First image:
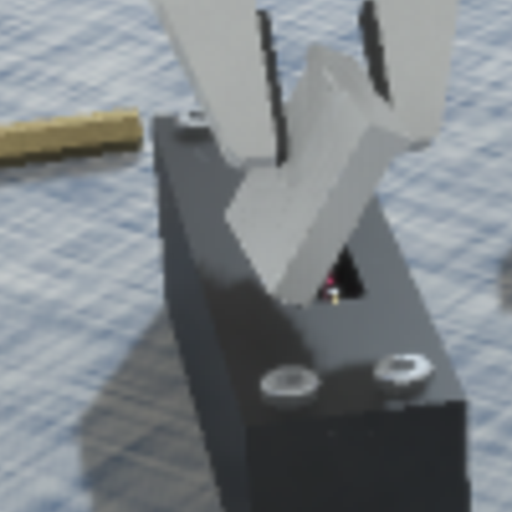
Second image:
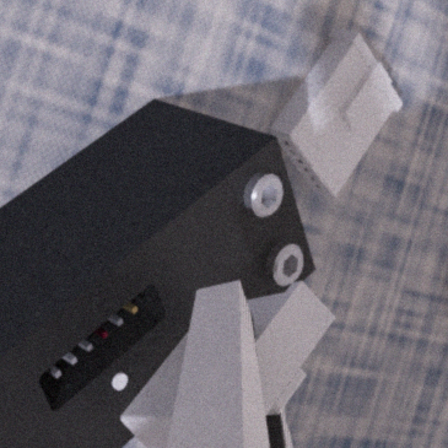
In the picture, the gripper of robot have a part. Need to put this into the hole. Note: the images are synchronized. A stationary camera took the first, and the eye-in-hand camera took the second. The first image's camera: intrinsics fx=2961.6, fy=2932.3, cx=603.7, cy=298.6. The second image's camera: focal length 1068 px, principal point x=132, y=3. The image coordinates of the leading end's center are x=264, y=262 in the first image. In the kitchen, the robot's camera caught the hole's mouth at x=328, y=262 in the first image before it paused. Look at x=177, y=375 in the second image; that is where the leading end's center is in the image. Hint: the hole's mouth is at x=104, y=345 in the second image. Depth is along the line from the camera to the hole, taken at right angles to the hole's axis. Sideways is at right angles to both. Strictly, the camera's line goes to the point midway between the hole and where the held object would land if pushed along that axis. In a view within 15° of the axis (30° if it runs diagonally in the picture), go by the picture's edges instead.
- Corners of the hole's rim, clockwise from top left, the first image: x=289, y=230, x=338, y=224, x=368, y=296, x=316, y=302
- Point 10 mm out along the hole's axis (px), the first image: x=324, y=181
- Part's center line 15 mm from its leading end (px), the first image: x=329, y=147
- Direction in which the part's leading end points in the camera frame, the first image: [-0.49, 0.82, 0.29]
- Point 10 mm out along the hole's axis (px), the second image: x=158, y=379
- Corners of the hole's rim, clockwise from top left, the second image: x=37, y=378, x=153, y=281, x=166, y=316, x=53, y=414
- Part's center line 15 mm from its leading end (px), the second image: x=236, y=369
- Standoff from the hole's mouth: 3.8 mm
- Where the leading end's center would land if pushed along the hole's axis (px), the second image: x=158, y=363
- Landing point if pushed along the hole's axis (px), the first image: x=266, y=293

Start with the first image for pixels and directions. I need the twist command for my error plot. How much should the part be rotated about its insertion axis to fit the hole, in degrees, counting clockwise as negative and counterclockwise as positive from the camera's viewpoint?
-9°

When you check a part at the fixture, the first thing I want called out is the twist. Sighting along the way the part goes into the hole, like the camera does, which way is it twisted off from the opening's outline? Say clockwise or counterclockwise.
counterclockwise

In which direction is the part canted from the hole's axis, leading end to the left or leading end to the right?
Left

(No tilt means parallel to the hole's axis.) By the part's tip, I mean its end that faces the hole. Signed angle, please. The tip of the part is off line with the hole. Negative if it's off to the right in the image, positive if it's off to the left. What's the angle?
30°

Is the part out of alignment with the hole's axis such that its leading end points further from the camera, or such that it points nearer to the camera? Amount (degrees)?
4 degrees nearer

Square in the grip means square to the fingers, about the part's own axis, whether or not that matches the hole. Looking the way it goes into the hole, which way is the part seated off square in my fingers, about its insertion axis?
Counterclockwise

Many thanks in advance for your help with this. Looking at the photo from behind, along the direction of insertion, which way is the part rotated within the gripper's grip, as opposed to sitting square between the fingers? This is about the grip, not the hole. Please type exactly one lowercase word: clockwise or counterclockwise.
counterclockwise

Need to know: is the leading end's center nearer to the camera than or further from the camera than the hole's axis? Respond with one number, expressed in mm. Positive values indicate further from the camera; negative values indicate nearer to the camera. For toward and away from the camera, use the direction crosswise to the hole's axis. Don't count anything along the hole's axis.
-6.8
